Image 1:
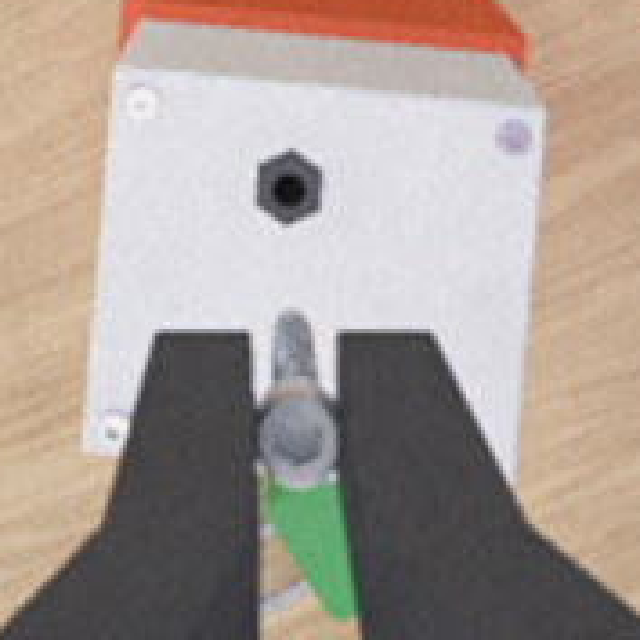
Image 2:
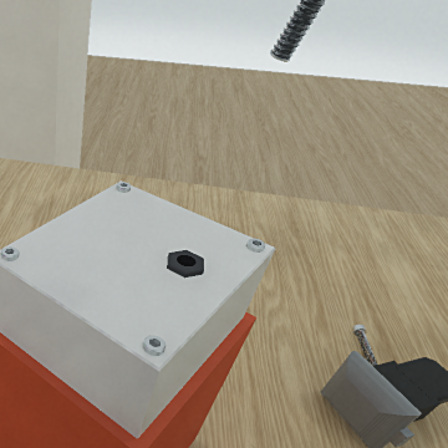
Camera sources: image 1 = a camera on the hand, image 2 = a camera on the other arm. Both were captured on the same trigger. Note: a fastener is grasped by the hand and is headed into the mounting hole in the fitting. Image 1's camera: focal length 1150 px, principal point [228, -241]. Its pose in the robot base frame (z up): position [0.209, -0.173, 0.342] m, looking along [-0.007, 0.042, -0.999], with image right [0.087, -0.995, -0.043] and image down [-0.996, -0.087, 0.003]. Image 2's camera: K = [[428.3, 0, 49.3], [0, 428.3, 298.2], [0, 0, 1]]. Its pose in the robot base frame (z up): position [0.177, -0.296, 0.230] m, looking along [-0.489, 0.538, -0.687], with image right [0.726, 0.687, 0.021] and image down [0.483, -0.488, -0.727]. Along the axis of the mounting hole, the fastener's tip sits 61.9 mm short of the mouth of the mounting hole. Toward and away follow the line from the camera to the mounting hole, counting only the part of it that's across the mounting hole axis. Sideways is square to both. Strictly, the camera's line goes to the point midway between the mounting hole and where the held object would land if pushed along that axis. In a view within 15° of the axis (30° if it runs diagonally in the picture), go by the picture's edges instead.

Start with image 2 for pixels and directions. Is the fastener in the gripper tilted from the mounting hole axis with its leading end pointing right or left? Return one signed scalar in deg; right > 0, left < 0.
-13.1

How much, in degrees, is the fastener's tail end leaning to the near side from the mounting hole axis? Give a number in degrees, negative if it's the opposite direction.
3.5

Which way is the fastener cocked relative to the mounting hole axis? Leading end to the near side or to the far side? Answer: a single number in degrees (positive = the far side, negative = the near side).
3.5
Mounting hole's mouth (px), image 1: [288, 190]
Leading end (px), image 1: [291, 329]
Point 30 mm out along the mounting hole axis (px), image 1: [290, 267]
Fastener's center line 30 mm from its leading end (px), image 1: [296, 408]
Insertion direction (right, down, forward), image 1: [0.04, 0.00, 1.00]
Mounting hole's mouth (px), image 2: [186, 260]
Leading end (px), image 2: [279, 57]
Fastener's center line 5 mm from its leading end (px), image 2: [293, 33]
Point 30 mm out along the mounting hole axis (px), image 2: [211, 177]
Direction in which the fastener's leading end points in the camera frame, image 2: [-0.20, 0.60, 0.77]
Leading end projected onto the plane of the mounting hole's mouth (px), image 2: [205, 268]
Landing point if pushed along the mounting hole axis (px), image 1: [287, 152]
